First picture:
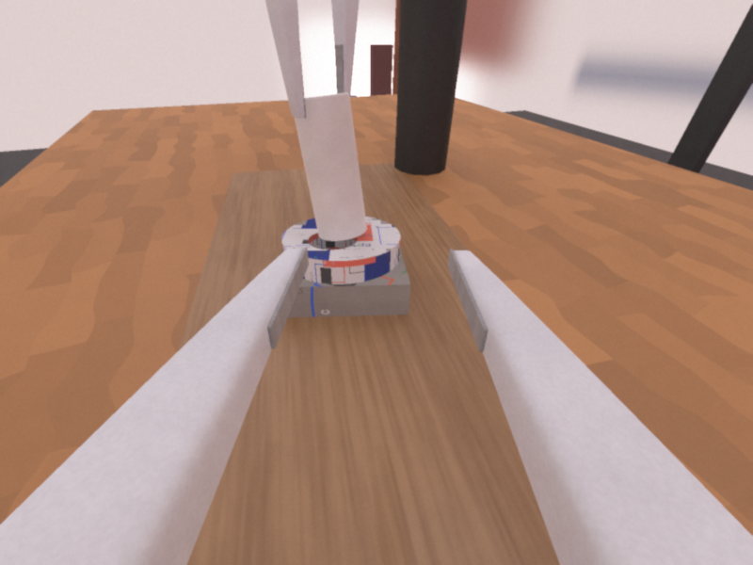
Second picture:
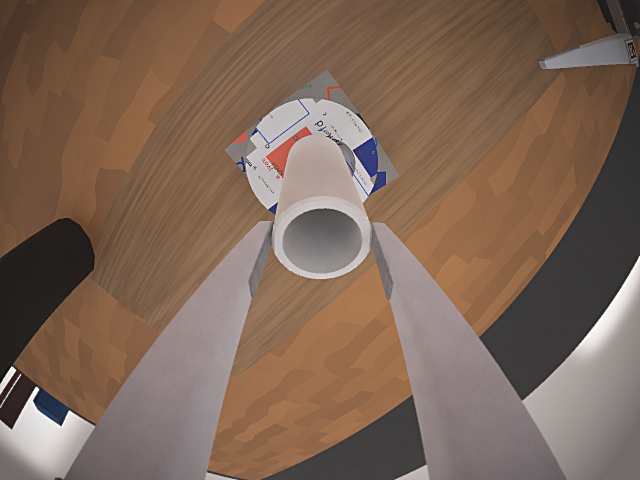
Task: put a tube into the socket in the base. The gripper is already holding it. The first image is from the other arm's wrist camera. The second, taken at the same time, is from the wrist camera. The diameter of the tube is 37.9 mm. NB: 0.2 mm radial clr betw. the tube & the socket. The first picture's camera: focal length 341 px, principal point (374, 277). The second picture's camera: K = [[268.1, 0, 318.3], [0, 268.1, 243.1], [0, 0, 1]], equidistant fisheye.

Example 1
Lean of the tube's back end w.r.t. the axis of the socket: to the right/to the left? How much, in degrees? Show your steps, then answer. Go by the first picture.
Tip at (342, 231)
50 mm back along its center line: (331, 165)
If it were straight, that would be at (340, 165)
The difference has a component of 8.4 px to the left
At about 1.42 px/mm, that's 8.4 / 1.42 = 5.9 mm
Its back end leans asin(5.9 / 50) = 7° that way, so its tip points to the right
So: 7° left
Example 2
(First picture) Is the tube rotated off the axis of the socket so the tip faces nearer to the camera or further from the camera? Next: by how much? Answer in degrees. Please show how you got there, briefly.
If it were straight, the tube would be seen about 68° from end-on
It's seen about 70° from end-on
Its back end leans 70 - 68 = 2° further from the camera, so its tip points nearer to the camera
So: 2° nearer
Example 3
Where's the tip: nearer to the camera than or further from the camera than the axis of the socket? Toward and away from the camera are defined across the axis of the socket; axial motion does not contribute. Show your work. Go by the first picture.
The first picture: tip at (342, 231), socket at (332, 239)
The second picture: tip at (315, 161), socket at (328, 165)
Let g be the gap along the axis, d the offset away from the first picture's camera, and s the offset to the right in the first picture
s ≈ 8.1 mm
In the first picture it looks 6.1 mm out along the axis: 0.92 g + 0.39 d - 0.01 s = 6.1
In the second picture it looks -8.4 mm across the axis (right is positive): -0.83 d - 0.56 s = -8.4
Solving: g = 4.7 mm, d = 4.7 mm
So: Further
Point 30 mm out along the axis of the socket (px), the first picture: (330, 201)
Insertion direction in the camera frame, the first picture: [-0.01, 0.87, 0.49]
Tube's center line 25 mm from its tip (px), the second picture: (316, 175)
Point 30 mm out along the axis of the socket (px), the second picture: (329, 176)
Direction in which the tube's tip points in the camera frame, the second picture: [-0.04, -0.59, 0.81]
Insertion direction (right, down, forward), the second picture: [0.02, -0.49, 0.87]
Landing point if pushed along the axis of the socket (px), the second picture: (315, 160)
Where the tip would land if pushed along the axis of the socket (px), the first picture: (343, 236)
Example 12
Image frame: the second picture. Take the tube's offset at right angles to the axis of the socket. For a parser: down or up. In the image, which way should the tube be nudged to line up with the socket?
down
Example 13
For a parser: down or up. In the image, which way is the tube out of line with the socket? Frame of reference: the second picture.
up
